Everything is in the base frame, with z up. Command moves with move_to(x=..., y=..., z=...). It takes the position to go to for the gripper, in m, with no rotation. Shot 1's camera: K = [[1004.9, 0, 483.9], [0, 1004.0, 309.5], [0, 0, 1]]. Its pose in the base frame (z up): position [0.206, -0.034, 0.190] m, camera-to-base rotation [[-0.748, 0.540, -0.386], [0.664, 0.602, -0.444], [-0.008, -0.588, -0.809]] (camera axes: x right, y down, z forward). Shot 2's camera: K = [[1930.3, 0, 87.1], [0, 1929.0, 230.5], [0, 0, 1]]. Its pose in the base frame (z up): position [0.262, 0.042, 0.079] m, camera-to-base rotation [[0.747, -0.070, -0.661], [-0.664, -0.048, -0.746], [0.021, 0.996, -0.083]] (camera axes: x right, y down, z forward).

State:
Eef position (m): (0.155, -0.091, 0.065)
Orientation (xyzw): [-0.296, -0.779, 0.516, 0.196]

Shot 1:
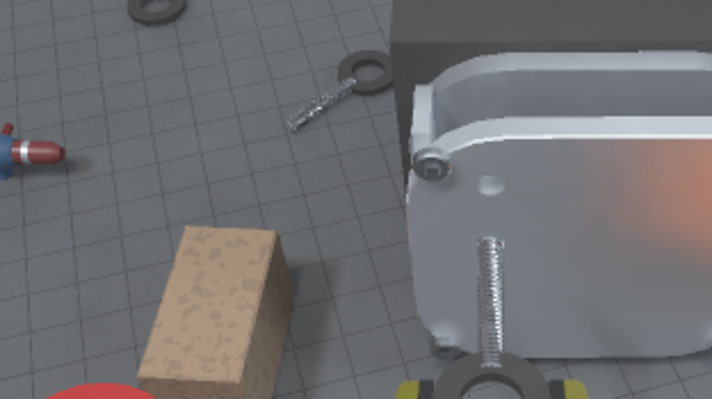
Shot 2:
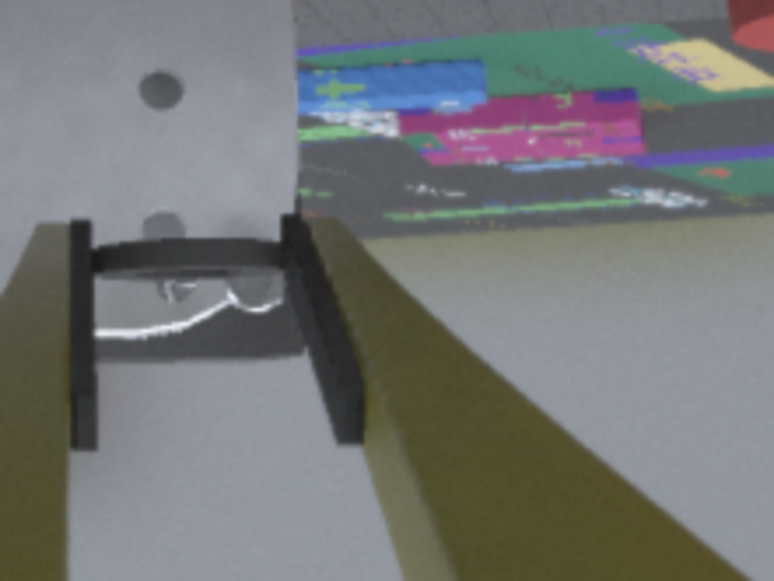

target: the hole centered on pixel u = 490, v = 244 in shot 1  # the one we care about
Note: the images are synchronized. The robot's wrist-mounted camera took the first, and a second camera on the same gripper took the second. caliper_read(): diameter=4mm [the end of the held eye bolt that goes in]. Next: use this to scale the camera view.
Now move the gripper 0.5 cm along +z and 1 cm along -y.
move_to(x=0.155, y=-0.101, z=0.070)
